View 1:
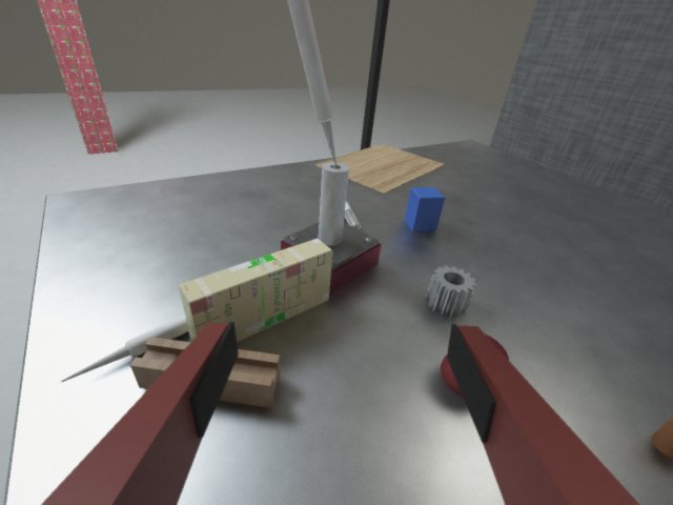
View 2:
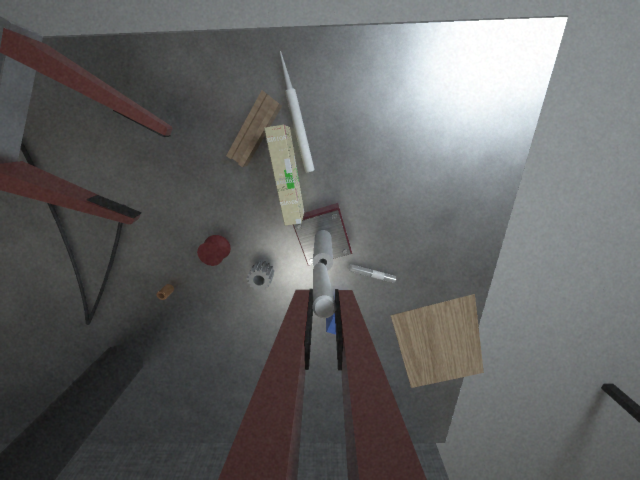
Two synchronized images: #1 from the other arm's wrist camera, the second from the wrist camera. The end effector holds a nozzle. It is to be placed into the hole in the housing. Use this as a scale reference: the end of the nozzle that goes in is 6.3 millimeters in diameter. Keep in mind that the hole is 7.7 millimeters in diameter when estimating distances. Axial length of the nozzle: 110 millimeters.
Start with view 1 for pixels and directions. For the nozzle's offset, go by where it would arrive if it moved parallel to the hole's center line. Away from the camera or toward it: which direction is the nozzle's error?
Toward the camera.
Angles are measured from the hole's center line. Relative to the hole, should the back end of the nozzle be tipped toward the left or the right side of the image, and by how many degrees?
Toward the right side, 16 degrees
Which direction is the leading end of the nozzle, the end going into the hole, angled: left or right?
right
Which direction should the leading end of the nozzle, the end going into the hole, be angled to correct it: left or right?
left
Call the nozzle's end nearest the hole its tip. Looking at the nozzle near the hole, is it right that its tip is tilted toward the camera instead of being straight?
No
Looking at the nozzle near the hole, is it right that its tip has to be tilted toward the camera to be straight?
Yes
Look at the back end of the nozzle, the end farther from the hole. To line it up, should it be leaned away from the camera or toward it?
Away
